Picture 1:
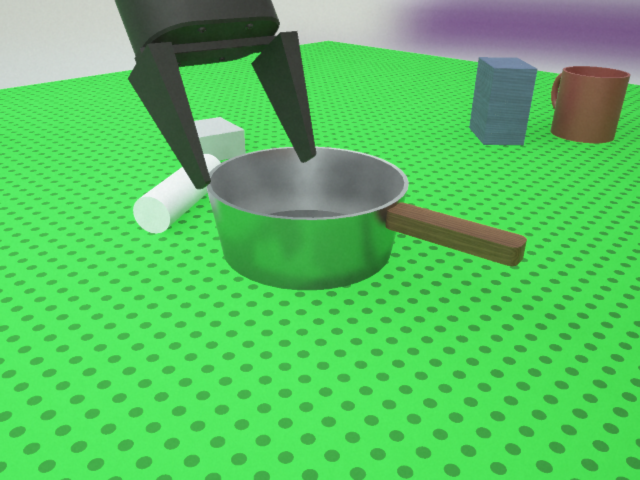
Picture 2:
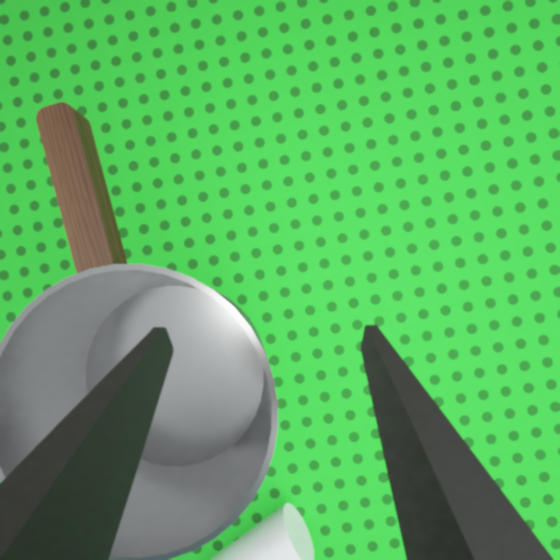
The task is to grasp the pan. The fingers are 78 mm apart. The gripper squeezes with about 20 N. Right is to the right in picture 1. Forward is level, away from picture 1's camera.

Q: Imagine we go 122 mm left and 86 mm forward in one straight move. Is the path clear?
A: Yes.
